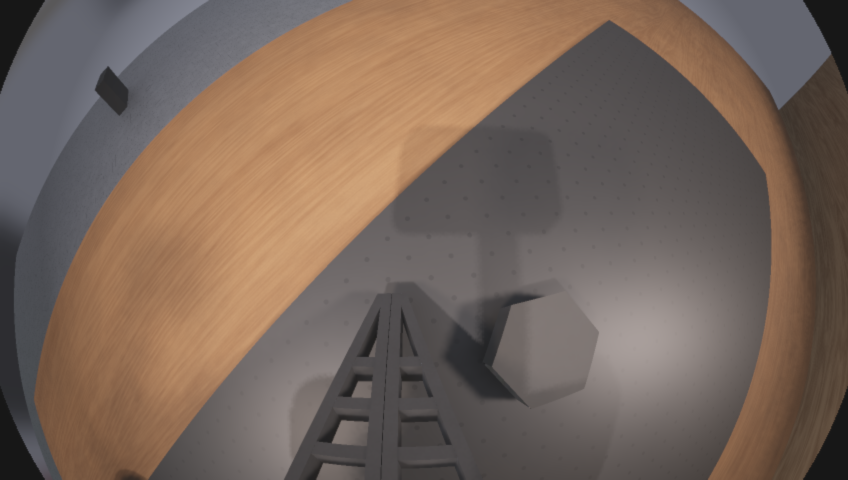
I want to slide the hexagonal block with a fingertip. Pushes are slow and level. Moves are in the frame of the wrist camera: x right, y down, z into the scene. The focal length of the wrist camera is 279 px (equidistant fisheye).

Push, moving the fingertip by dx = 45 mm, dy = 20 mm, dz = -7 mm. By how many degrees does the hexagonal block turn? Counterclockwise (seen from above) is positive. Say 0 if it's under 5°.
34

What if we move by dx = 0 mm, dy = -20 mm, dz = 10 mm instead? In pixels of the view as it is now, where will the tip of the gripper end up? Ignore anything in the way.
[395, 245]
